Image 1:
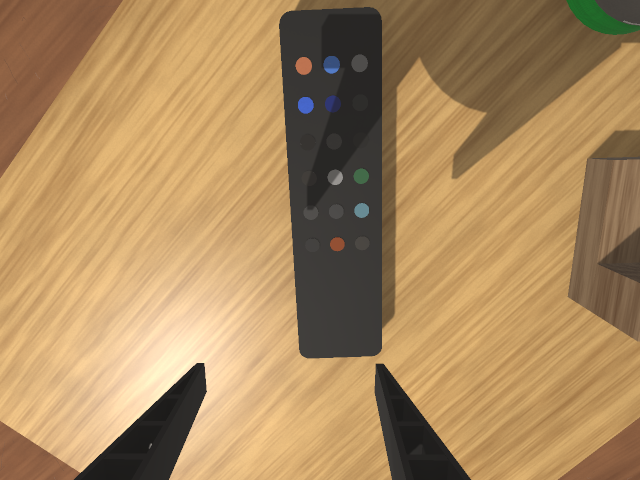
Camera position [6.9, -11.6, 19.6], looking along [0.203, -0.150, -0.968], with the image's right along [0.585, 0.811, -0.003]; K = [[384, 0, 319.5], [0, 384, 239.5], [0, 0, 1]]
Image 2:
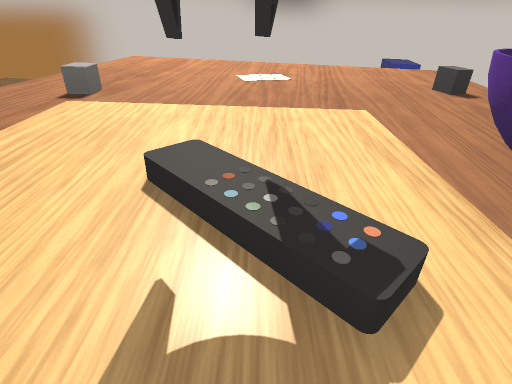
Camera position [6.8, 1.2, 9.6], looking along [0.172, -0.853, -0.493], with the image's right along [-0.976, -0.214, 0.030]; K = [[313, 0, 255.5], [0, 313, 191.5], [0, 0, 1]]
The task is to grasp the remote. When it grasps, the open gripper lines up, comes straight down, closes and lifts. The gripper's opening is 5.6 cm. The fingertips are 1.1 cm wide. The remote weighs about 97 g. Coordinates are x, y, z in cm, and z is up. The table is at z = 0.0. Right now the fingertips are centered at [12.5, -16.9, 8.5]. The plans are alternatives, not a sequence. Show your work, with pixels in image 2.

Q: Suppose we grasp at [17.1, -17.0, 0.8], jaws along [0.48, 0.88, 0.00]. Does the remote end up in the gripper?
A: Open fingertips: [125, 169] and [194, 146]
Their height above the table: 0.8 cm
Way in: clear.
The fingers overlap it by 0.9 cm from their tips.
They only catch its edge, so the first finger pushes it aside.
Answer: No.

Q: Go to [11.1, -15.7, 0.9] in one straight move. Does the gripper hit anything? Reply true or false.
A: Path of the gripper's tip: [222, 37] to [241, 175]
Height above the table: 8.5 cm to 0.9 cm
After 7.0 cm, a finger hits the remote at [192, 173].
Answer: true

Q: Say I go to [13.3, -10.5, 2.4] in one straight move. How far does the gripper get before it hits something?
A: Path of the gripper's tip: [222, 37] to [168, 188]
Height above the table: 8.5 cm to 2.4 cm
Nothing is in the way.
Answer: All the way

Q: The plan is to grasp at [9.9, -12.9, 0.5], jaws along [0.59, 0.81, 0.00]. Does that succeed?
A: Open fingertips: [206, 224] and [285, 190]
Their height above the table: 0.5 cm
Way in: clear.
The fingers overlap it by 1.2 cm from their tips.
Width at the pads: 4.2 cm
Once gripped, the pads press on it head-on.
Weight: about 97 g
Center of mass: [253, 203], 0.4 cm horizontally from the middle of where it's gripped
The pads can hold that.
Answer: Yes.

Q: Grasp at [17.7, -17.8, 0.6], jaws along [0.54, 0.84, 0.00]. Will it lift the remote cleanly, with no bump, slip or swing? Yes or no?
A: Open fingertips: [122, 166] and [192, 145]
Their height above the table: 0.6 cm
Way in: clear.
Between the pads: nothing. They close 0.7 cm to the side of it.
Answer: No
